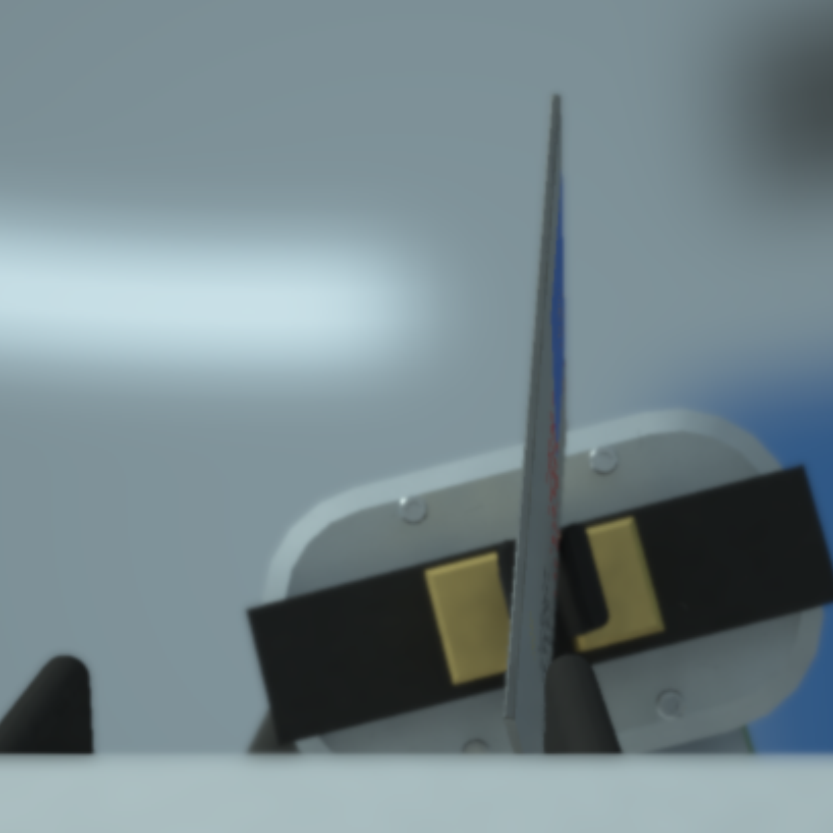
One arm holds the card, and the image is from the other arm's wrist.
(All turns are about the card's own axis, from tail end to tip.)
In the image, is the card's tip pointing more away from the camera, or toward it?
toward
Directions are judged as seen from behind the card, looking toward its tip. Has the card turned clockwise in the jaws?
no
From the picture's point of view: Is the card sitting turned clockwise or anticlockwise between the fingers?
clockwise
